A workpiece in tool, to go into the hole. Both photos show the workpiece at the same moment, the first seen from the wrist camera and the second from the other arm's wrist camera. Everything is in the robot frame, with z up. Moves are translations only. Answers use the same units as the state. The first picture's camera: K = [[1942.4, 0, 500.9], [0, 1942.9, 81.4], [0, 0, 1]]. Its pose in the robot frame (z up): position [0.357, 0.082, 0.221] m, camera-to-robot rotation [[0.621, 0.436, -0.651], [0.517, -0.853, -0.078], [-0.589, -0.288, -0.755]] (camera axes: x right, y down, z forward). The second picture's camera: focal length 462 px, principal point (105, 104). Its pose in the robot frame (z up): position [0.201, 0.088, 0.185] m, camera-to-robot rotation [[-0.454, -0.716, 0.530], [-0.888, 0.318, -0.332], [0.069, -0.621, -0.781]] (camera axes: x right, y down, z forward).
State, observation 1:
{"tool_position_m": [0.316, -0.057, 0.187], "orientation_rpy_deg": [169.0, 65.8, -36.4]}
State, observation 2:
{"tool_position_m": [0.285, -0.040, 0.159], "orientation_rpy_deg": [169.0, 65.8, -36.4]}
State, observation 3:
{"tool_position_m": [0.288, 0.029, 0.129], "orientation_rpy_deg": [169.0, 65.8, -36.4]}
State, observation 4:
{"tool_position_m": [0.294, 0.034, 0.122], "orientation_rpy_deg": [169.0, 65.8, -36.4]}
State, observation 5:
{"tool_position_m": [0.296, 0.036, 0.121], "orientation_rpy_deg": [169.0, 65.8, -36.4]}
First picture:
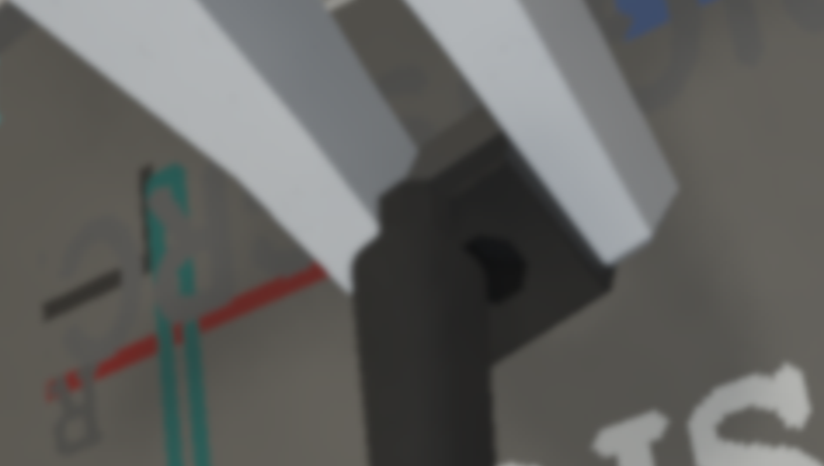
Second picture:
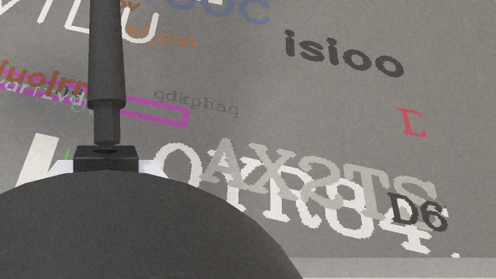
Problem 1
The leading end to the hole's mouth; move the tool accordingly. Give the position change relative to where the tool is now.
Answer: [0.003, -0.002, -0.009]
